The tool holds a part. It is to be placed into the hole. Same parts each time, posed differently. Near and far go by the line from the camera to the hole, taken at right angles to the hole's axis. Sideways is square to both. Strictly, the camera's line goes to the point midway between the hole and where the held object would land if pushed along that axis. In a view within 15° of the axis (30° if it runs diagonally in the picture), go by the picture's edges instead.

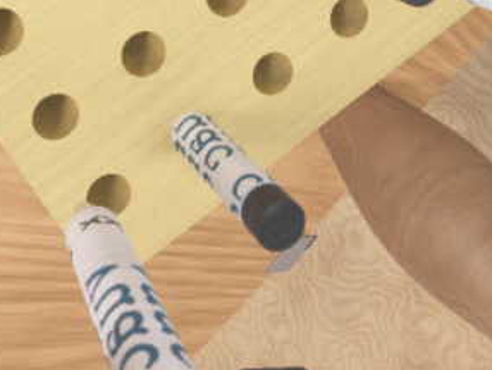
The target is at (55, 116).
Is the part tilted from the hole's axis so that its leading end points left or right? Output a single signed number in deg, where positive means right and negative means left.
2
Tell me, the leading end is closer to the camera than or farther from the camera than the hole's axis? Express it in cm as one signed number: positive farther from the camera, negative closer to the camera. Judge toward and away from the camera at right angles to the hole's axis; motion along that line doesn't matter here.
0.77
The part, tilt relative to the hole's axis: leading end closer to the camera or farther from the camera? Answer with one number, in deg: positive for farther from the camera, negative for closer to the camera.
7

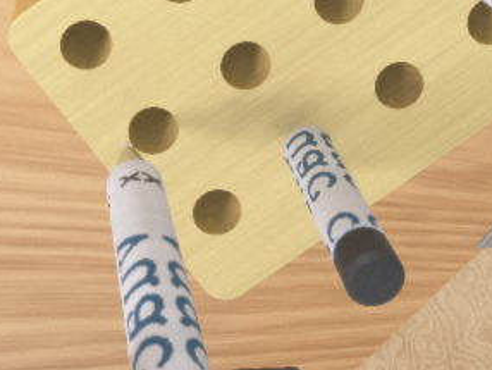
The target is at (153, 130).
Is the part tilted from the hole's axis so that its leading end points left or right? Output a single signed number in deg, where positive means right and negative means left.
-2
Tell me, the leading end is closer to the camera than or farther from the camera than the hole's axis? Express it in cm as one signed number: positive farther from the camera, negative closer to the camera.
-0.26
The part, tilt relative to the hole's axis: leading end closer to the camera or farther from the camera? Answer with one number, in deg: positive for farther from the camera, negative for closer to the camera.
-1

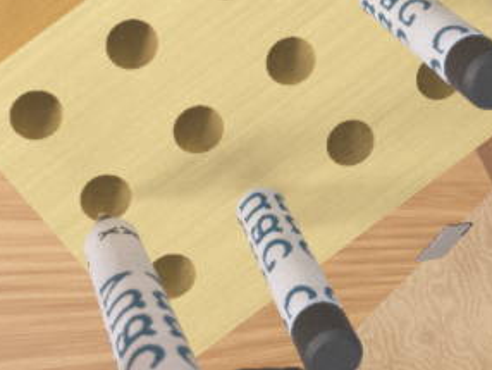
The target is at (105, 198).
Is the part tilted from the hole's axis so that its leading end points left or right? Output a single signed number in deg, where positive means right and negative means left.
-4
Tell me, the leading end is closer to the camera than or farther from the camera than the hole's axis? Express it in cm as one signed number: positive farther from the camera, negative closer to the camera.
0.00
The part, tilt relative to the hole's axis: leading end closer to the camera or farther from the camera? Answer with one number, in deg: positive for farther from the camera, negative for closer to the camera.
11

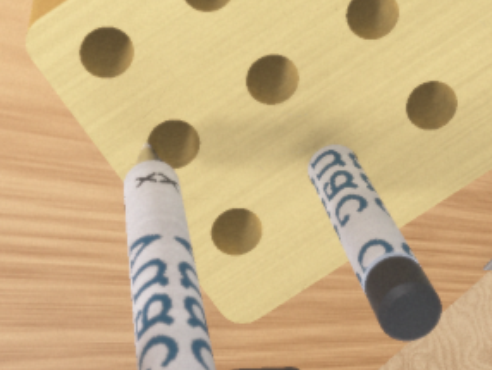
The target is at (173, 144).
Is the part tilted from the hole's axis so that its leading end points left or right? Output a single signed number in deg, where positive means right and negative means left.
0
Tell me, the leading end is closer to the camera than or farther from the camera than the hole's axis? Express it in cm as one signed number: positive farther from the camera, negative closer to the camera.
-0.10
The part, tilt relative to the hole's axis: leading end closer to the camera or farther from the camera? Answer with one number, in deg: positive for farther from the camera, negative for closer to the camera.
0

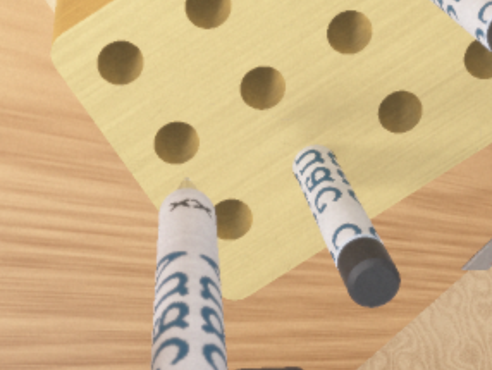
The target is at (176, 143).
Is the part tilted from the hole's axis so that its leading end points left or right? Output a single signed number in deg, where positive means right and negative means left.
5
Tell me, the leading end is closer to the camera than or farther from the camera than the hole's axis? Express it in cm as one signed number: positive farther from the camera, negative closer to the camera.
-0.59
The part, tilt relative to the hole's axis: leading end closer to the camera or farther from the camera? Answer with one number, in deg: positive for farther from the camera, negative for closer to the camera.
7
